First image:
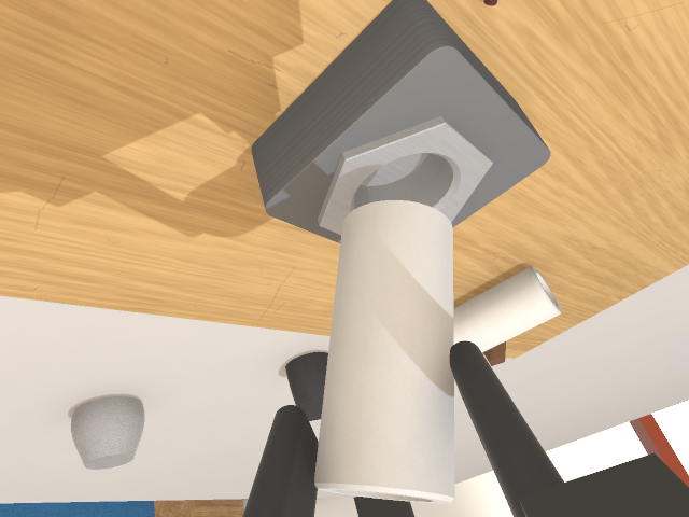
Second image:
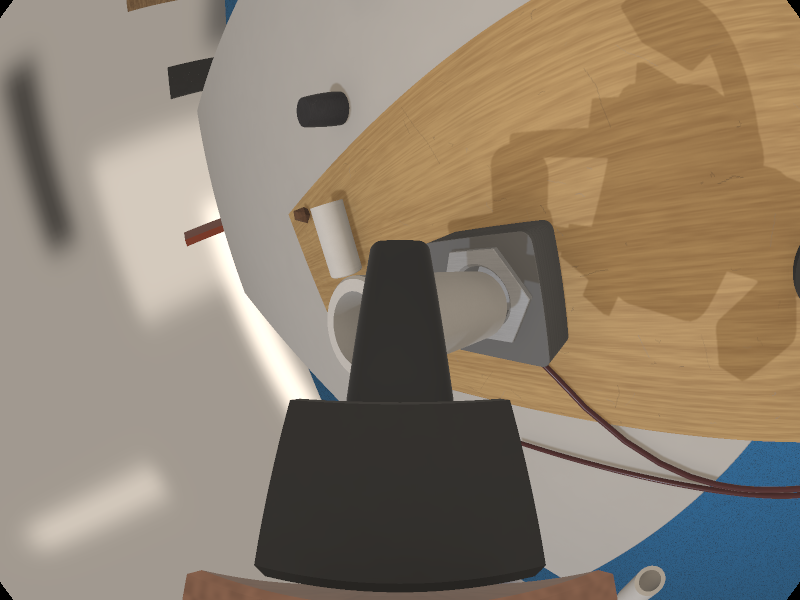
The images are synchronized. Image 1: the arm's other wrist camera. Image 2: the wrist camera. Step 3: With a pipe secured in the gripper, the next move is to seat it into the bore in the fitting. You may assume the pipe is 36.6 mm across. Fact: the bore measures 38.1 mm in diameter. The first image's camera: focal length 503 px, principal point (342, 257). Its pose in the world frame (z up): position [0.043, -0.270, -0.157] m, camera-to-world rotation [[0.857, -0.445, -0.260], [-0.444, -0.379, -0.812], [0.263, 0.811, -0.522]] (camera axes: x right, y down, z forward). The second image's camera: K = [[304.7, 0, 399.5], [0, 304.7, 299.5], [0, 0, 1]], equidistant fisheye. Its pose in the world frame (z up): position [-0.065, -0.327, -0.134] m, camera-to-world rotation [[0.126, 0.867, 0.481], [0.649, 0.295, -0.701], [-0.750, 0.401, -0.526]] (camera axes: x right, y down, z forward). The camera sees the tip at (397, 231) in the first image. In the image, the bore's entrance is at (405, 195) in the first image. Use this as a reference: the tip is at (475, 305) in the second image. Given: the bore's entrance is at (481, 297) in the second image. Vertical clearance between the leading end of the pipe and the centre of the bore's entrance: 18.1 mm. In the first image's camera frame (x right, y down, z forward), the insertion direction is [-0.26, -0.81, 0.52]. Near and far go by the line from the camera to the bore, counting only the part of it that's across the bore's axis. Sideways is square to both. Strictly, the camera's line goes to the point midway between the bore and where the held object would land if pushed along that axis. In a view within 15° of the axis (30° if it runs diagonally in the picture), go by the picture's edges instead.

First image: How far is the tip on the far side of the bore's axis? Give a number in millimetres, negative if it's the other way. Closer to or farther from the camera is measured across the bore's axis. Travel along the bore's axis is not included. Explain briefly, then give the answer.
The first image: tip at (397, 231), bore at (405, 195)
The second image: tip at (475, 305), bore at (481, 297)
Let g be the gap along the axis, d the offset away from the first image's camera, and s the offset to the right in the first image
s ≈ -7.6 mm
In the first image it looks 9.6 mm out along the axis: 0.81 g + 0.58 d + 0.01 s = 9.6
In the second image it looks 2.2 mm across the axis (down is positive): -0.79 d + 0.61 s = 2.2
Solving: g = 18.1 mm, d = -8.7 mm
Answer: -8.7
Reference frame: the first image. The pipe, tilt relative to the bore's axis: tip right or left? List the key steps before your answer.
Tip at (397, 231)
50 mm back along its center line: (389, 380)
If it were straight, that would be at (453, 370)
The difference has a component of 63.7 px left
At about 3.5 px/mm, that's 63.7 / 3.5 = 18.2 mm
Its tail end leans asin(18.2 / 50) = 21° that way, so its tip points right
Answer: right
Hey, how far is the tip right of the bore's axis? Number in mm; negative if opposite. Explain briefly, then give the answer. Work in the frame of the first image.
Tip at (397, 231), bore at (405, 195)
Gap along the axis ≈ 18.1 mm
Pushed straight in, it lands at (380, 190)
Its miss has a component of 21.4 px left
Scale that way ≈ 2.82 px/mm
Offset = 21.4 / 2.82 = 7.6 mm
Answer: -7.6
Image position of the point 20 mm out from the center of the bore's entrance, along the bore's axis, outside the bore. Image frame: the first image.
(424, 238)
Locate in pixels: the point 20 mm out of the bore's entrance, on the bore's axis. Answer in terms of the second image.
(460, 311)
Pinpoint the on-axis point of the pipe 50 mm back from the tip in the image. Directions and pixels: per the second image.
(414, 318)
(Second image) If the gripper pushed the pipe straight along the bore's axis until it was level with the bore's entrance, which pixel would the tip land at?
(494, 292)
